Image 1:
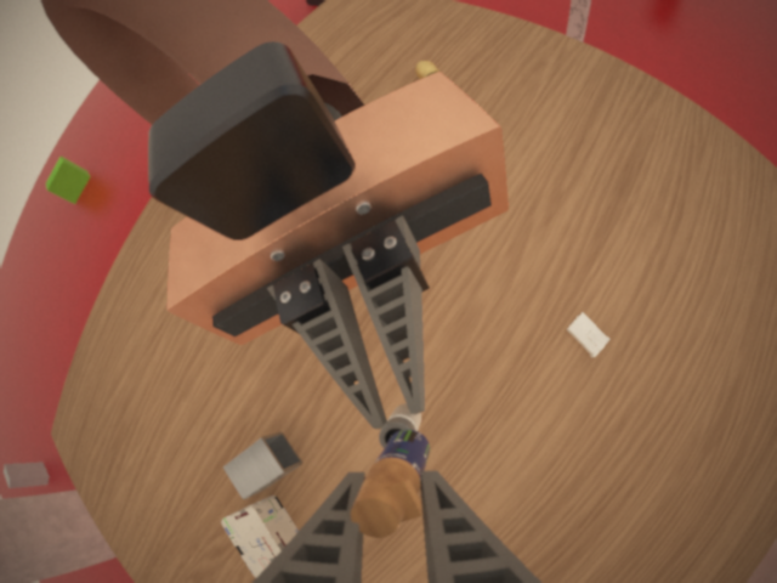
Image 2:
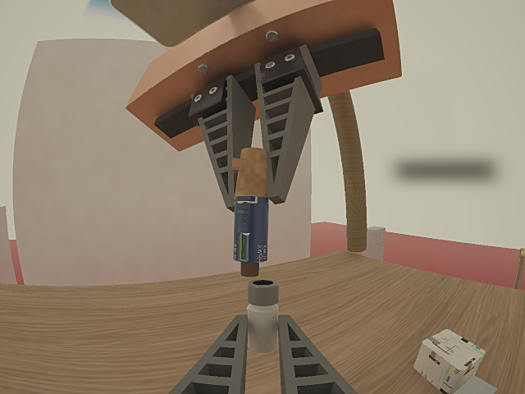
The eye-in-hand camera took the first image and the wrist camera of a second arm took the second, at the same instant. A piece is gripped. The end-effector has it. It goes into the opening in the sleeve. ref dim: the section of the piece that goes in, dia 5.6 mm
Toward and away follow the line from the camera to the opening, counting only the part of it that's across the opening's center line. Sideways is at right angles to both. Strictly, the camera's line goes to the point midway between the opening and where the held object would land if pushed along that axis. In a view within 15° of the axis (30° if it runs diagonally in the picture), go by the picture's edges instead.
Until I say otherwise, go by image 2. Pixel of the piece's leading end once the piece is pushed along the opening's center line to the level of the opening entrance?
x=249, y=280
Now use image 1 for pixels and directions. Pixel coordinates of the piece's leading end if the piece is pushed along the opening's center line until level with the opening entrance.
x=413, y=439
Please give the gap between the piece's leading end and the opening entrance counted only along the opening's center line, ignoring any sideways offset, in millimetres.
2 mm
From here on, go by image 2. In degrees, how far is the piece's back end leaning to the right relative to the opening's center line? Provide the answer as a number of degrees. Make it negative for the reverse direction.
2
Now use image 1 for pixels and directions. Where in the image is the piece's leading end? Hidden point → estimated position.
x=412, y=442
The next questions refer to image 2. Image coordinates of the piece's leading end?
x=249, y=274
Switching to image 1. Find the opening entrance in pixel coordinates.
x=395, y=438
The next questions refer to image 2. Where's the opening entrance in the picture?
x=263, y=282
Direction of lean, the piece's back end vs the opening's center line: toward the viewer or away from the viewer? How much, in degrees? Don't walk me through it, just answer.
toward, 1 degree
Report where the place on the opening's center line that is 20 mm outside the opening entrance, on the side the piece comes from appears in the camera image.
x=263, y=216
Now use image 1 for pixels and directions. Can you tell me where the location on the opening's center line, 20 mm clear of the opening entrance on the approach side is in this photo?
x=380, y=468
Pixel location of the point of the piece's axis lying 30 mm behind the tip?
x=386, y=495
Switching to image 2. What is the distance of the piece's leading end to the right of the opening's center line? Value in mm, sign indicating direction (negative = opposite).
-4
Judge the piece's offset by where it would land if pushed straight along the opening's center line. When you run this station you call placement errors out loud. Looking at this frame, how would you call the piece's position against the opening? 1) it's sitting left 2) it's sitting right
1
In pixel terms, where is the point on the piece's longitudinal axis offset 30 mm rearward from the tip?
x=252, y=177
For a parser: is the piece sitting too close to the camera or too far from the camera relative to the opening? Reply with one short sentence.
It is too far from the camera.
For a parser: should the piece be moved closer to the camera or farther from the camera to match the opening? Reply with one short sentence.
It should be moved closer to the camera.
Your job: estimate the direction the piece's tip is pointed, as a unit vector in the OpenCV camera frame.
[-0.03, 0.99, -0.10]
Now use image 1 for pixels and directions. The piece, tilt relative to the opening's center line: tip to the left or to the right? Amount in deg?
right, 2 degrees
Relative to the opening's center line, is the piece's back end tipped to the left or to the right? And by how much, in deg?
left, 2 degrees
